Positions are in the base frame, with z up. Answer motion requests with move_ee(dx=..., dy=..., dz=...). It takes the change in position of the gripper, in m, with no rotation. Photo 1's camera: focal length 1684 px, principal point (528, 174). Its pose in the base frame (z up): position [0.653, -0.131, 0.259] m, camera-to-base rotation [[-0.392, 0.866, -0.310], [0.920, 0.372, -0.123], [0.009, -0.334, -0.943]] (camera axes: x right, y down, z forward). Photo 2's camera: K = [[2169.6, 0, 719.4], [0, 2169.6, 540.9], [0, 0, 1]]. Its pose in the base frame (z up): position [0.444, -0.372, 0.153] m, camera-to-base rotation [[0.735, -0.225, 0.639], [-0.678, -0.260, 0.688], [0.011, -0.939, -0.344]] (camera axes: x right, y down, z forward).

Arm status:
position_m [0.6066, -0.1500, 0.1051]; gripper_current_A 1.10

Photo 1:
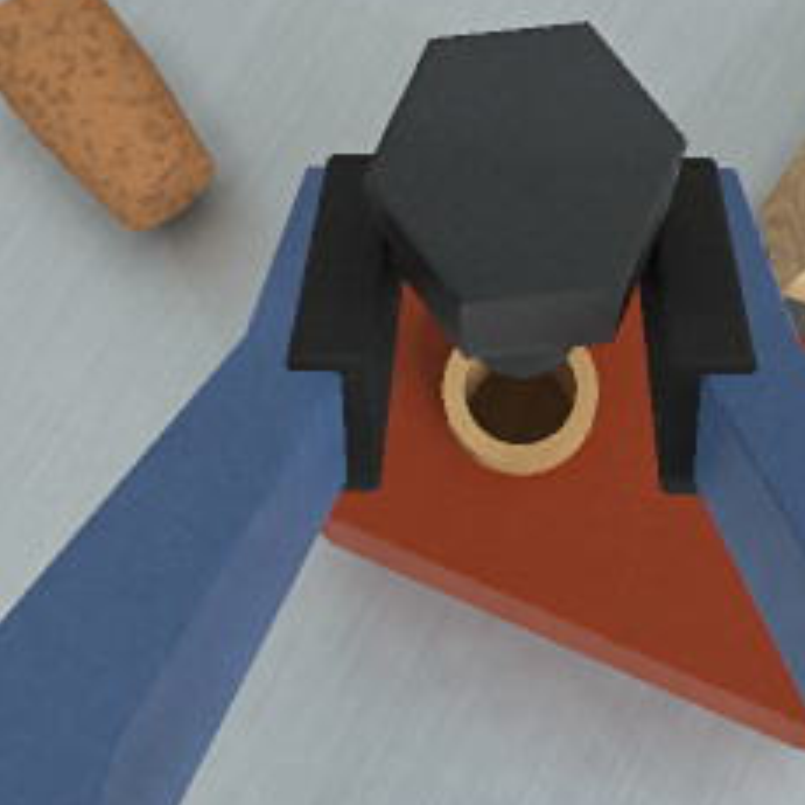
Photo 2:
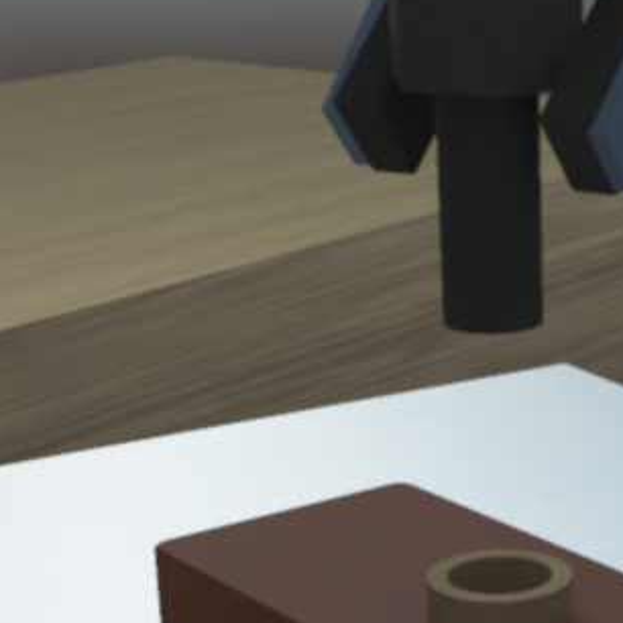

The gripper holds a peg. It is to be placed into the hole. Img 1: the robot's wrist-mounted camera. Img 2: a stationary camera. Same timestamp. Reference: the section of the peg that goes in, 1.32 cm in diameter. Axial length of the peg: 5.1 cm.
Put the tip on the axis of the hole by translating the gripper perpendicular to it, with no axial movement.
move_ee(dx=0.0000, dy=0.0001, dz=0.0000)
